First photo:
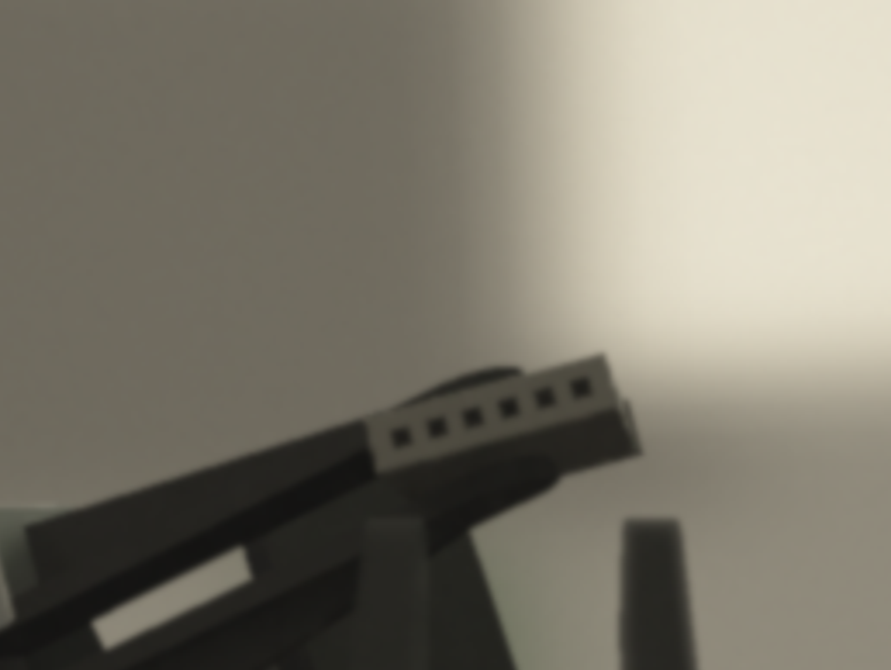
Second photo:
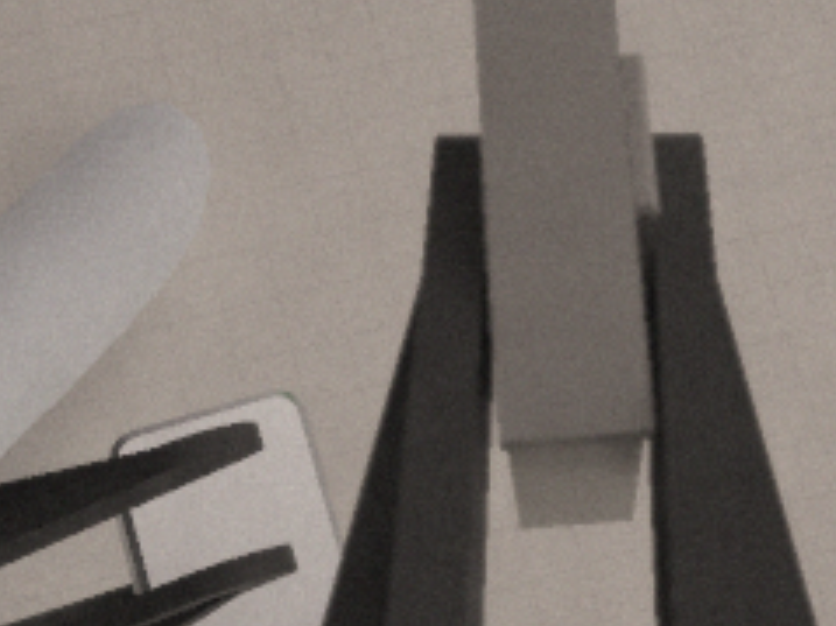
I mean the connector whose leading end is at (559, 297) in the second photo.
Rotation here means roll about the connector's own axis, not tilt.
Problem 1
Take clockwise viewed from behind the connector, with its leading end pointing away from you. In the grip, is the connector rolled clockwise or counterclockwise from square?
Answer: Counterclockwise
